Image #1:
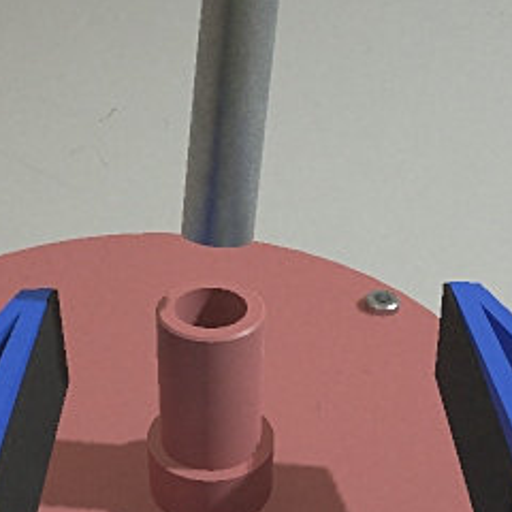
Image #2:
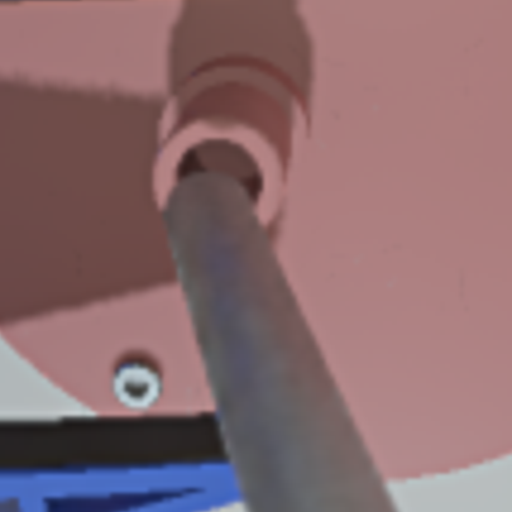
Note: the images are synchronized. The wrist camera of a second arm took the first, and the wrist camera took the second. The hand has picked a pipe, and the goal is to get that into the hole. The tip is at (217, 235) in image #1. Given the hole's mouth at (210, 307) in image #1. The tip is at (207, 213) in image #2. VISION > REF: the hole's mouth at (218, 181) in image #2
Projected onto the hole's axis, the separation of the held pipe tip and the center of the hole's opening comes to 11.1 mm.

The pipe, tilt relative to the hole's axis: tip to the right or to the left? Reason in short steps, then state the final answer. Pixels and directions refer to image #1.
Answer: Tip at (217, 235)
20 mm back along its center line: (232, 80)
If it were straight, that would be at (219, 87)
The difference has a component of 13.5 px to the right
At about 8.39 px/mm, that's 13.5 / 8.39 = 1.6 mm
Its rear end leans asin(1.6 / 20) = 5° that way, so its tip points to the left
So: left

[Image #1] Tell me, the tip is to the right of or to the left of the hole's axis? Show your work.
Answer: Tip at (217, 235), hole at (210, 307)
Gap along the axis ≈ 11.1 mm
Pushed straight in, it lands at (216, 308)
Its miss has a component of 5.9 px to the right
Scale that way ≈ 7.53 px/mm
Offset = 5.9 / 7.53 = 0.8 mm
So: right

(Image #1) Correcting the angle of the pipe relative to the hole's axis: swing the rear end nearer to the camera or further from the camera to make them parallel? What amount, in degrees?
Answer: nearer, 11°

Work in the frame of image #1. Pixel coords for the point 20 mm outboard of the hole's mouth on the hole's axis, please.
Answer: (211, 171)

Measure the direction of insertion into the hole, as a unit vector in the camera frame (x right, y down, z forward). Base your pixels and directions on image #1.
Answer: [-0.04, 0.83, 0.56]

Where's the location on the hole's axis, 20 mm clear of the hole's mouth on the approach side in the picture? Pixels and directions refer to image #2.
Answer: (200, 228)

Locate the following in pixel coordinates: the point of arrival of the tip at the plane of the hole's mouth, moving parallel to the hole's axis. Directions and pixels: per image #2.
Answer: (217, 188)
